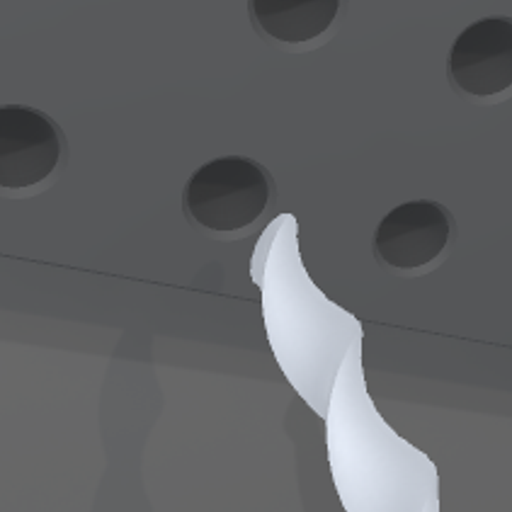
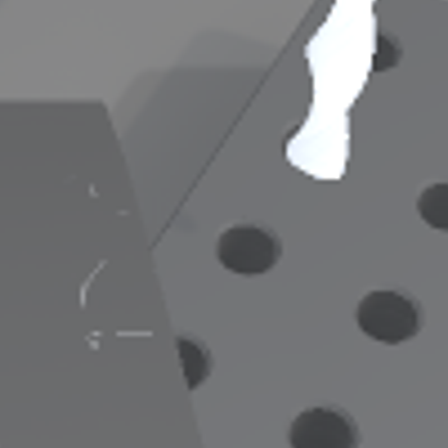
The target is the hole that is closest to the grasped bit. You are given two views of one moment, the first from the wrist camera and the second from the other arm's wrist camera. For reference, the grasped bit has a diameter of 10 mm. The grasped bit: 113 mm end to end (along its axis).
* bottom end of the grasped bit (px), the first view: (273, 249)
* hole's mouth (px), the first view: (229, 199)
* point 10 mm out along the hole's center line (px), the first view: (249, 240)
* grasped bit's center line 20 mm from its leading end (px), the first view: (322, 348)
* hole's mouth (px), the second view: (246, 246)
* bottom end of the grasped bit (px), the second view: (313, 164)
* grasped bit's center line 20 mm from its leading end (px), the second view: (331, 86)
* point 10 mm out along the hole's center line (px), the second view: (252, 214)
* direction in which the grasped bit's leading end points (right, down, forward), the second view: [-0.02, 0.60, 0.80]
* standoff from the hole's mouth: 25.2 mm
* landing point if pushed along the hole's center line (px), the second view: (293, 250)
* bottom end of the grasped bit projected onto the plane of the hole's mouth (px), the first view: (220, 141)
